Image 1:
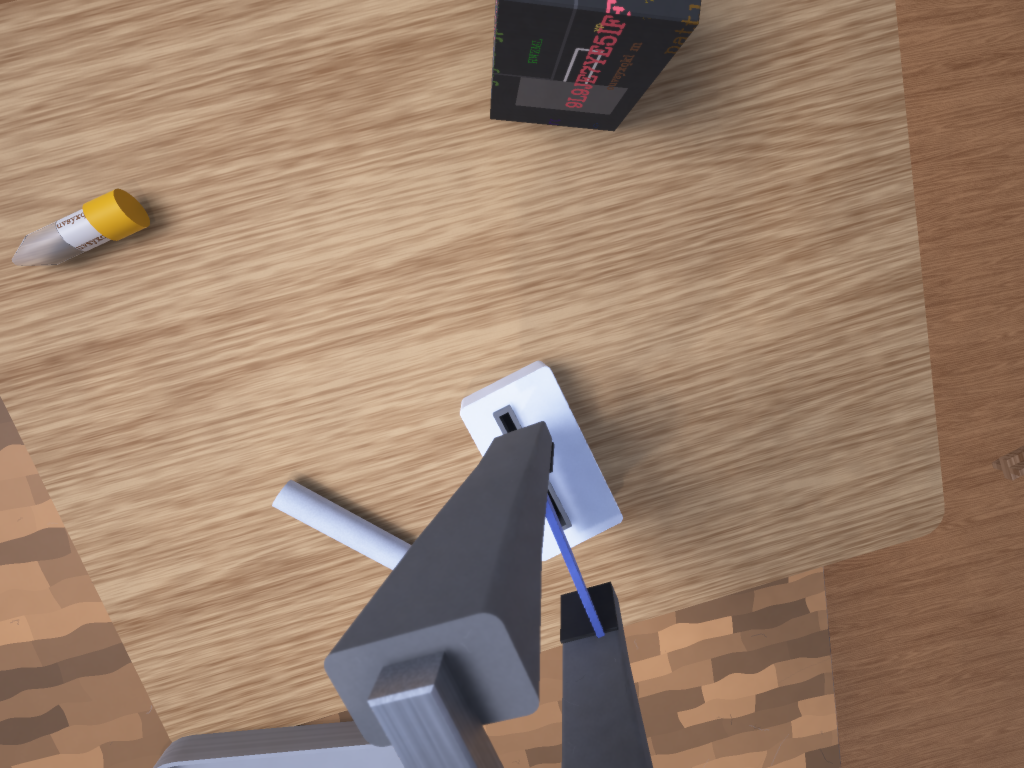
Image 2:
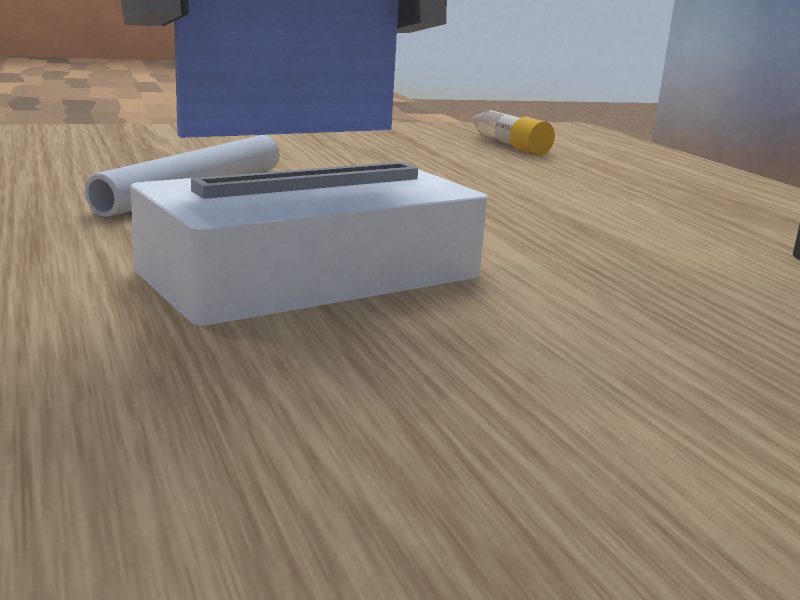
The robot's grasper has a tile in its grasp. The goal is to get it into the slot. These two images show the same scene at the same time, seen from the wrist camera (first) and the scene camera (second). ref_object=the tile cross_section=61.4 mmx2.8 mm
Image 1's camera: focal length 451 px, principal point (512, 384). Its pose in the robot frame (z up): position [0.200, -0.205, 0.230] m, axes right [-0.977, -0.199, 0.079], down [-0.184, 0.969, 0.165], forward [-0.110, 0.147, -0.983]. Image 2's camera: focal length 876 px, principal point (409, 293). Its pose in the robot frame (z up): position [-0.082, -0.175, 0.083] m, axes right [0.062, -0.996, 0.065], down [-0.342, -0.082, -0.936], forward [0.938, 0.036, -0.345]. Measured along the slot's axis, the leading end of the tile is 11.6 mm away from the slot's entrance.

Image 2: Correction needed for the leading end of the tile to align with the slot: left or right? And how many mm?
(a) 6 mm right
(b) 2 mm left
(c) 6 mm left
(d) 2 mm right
a
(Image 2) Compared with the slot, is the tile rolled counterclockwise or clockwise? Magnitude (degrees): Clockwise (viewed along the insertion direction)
clockwise, 4 deg
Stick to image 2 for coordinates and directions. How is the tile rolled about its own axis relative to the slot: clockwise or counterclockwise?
clockwise
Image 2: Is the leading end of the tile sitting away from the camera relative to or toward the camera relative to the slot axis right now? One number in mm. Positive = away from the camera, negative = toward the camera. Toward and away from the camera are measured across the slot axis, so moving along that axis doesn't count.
-4
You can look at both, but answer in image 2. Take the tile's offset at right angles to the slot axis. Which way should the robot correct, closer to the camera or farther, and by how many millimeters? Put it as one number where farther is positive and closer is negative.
+4 mm
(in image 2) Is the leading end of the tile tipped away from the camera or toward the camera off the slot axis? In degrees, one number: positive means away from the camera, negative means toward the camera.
0
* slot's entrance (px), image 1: (533, 472)
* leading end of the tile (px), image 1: (544, 493)
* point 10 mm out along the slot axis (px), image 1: (536, 480)
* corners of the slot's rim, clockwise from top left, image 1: (498, 416), (508, 412), (566, 524), (557, 528)
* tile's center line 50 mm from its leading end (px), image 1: (566, 553)
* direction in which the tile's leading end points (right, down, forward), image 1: [-0.08, -0.17, 0.98]
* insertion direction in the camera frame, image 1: [-0.08, -0.17, 0.98]
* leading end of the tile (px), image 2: (290, 132)
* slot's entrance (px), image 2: (311, 172)
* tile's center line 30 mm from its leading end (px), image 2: (292, 17)
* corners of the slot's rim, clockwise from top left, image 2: (201, 179), (400, 163), (408, 167), (208, 183)
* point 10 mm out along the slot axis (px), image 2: (312, 137)
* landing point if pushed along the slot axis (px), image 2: (289, 174)
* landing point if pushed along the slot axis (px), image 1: (540, 484)
